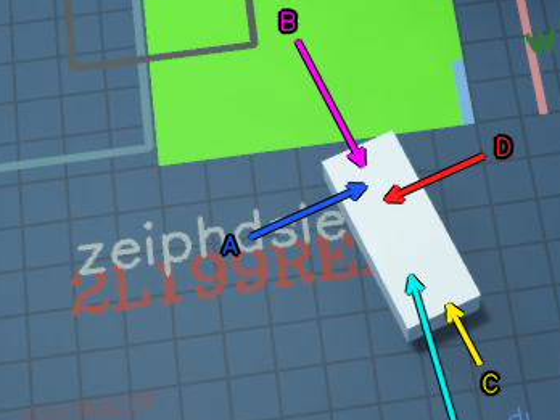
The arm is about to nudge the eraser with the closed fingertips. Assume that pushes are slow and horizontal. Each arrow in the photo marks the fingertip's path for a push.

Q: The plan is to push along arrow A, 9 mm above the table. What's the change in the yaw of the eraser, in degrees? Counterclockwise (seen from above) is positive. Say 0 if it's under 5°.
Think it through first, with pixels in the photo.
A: The push goes from (251, 236) to (363, 186).
In the photo, it goes mostly right.
The center of mass is at (400, 235).
The push's line passes above the center of mass.
Pushing right, above the center of mass, turns it clockwise.
Answer: -37
